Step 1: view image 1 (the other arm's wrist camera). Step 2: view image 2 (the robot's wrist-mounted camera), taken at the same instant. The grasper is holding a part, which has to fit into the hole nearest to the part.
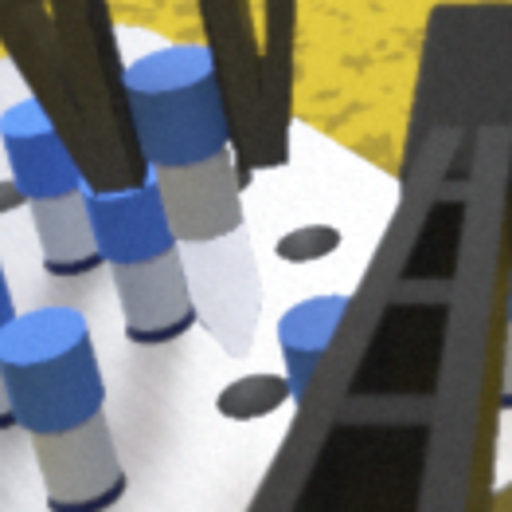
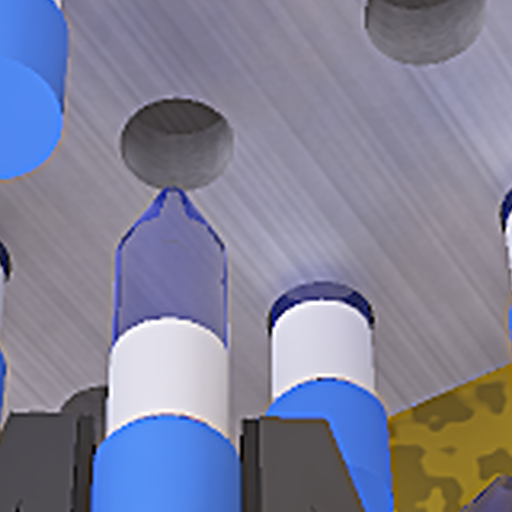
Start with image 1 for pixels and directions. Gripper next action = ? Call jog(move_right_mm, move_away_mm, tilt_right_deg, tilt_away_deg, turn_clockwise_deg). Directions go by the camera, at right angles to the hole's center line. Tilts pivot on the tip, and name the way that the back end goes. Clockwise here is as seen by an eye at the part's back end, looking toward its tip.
jog(0.3, 0.2, 0, 0, 0)
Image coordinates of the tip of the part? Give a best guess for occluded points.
(240, 355)
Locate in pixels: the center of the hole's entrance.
(253, 396)
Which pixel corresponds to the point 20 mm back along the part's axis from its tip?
(206, 216)
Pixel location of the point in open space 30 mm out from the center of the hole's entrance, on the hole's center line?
(201, 188)
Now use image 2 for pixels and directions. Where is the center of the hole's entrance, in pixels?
(177, 146)
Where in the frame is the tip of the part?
(172, 197)
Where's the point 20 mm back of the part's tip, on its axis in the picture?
(169, 369)
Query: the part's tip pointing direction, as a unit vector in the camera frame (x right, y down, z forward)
[0.02, -0.74, 0.67]
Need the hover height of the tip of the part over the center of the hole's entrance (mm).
6 mm
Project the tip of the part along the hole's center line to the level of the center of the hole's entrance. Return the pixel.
(173, 148)
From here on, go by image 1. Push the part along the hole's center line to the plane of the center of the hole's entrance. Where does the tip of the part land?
(251, 397)
